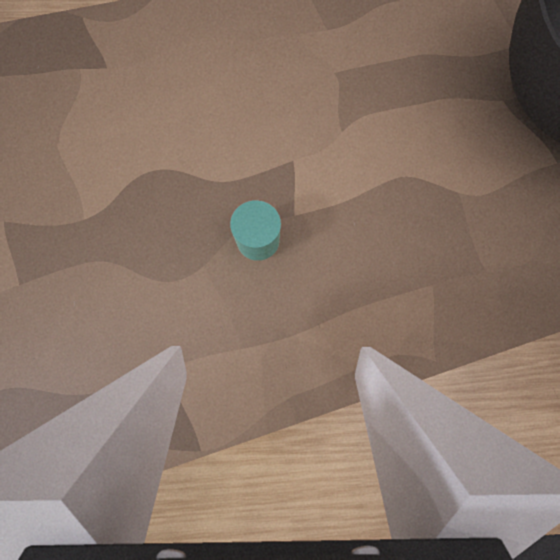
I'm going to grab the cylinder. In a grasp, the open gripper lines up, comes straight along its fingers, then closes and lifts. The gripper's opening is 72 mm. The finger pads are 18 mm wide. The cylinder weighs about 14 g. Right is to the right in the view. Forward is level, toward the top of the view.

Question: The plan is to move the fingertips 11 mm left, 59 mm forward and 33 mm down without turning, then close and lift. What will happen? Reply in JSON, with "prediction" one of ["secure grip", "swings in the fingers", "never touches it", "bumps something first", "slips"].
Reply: {"prediction": "secure grip"}

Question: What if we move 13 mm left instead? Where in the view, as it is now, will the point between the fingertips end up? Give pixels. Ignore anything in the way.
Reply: [240, 361]

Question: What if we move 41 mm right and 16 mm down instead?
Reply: [358, 357]

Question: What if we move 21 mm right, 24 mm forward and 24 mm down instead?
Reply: [311, 308]
